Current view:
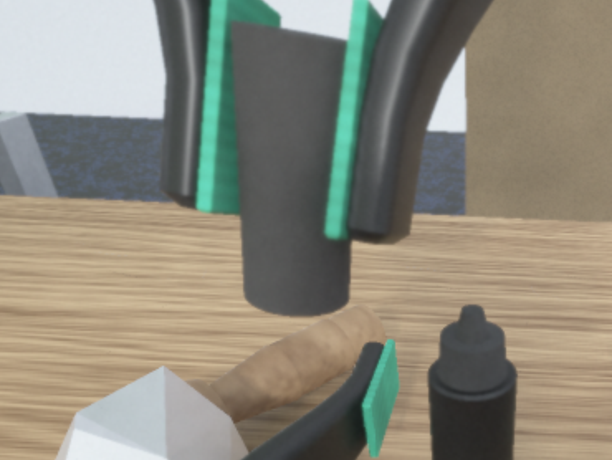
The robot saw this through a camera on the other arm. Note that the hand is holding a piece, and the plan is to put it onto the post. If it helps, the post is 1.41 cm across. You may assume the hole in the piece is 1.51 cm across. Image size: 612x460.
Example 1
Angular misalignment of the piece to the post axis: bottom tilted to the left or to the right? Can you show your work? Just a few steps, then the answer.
Bottom at (298, 296)
30 mm back along its center line: (297, 115)
If it were straight, that would be at (265, 115)
The difference has a component of 30.6 px to the right
At about 6.96 px/mm, that's 30.6 / 6.96 = 4.4 mm
Its tail end leans asin(4.4 / 30) = 8° that way, so its bottom points to the left
Answer: Left

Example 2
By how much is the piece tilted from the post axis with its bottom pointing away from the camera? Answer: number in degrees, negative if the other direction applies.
-4

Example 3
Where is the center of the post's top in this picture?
(472, 309)

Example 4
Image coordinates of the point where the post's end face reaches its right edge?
(483, 308)

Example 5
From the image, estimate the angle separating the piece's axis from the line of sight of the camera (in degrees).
67

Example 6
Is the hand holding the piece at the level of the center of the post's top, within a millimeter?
No

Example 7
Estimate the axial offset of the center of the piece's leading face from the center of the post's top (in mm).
4.7

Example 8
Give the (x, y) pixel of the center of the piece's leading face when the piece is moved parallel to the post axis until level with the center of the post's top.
(302, 320)

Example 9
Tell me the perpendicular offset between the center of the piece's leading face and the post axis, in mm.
31.0
